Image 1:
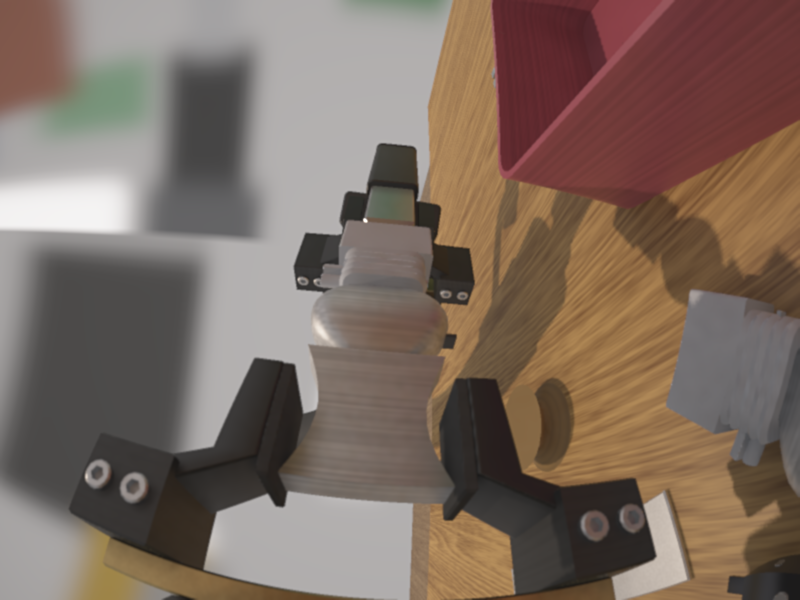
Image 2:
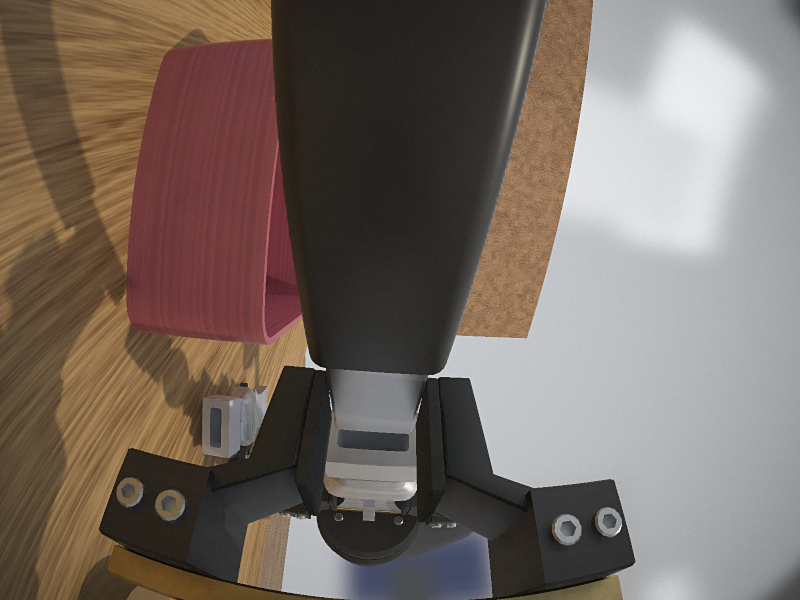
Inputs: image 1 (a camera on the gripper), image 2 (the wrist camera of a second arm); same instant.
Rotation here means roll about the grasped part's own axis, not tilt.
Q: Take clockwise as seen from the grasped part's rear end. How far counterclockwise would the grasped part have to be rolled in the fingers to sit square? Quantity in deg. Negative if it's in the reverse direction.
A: 0
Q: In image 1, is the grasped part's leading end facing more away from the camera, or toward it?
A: away
